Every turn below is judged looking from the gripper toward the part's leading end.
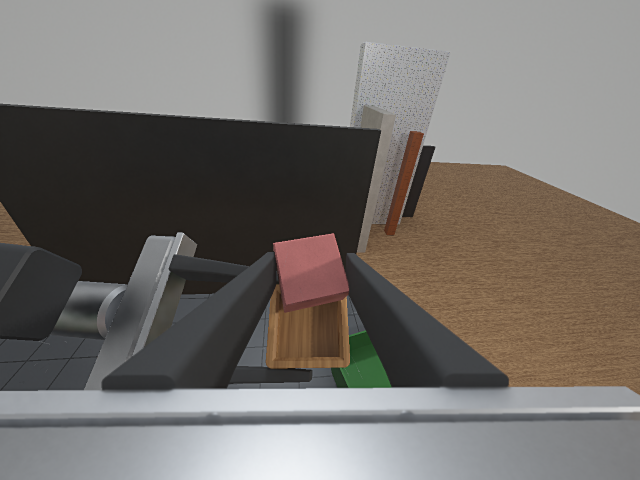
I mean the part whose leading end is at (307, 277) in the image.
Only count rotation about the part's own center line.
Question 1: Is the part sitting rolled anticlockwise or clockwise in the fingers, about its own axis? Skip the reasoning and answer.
Anticlockwise
